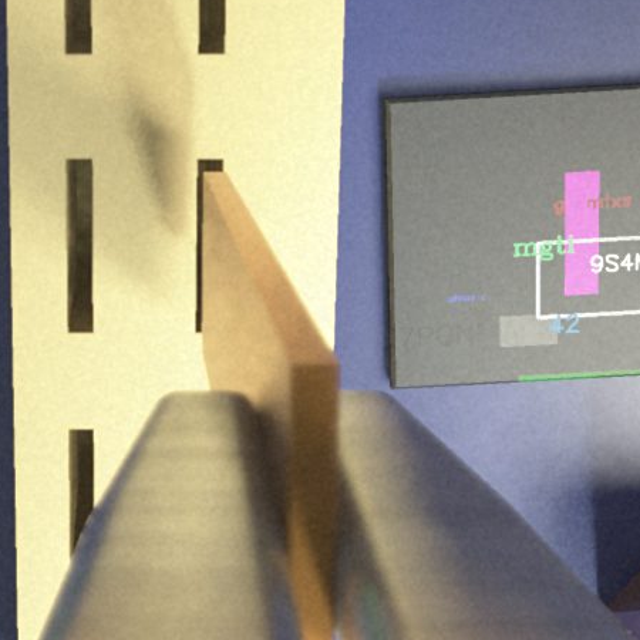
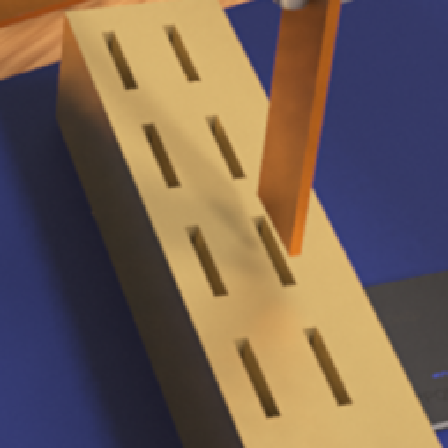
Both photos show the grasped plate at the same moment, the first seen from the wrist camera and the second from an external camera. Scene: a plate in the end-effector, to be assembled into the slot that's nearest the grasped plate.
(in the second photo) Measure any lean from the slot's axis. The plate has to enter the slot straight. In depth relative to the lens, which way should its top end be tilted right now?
Toward the lens
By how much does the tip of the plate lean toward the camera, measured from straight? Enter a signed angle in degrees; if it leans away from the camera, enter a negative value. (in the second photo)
4°
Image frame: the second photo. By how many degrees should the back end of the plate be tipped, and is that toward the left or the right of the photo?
2°, toward the right.
